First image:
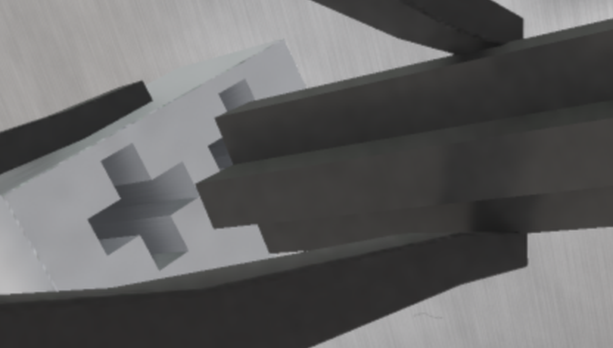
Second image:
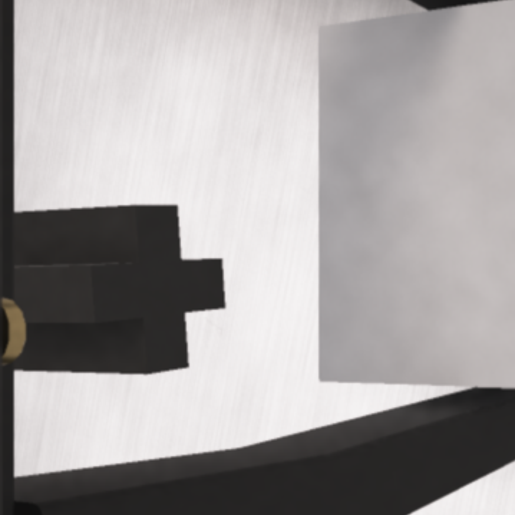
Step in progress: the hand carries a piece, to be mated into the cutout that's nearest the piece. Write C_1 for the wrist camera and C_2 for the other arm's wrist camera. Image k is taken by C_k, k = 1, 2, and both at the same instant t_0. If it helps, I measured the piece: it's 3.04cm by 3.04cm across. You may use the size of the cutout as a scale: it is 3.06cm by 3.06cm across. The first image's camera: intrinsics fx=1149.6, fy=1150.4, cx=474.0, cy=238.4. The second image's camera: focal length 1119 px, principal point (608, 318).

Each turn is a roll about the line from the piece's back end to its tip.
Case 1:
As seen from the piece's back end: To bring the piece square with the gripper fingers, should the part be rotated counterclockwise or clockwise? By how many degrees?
Clockwise, 24°
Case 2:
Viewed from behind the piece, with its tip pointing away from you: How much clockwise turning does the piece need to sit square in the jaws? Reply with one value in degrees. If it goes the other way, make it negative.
24
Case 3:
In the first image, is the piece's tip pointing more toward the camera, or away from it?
Away
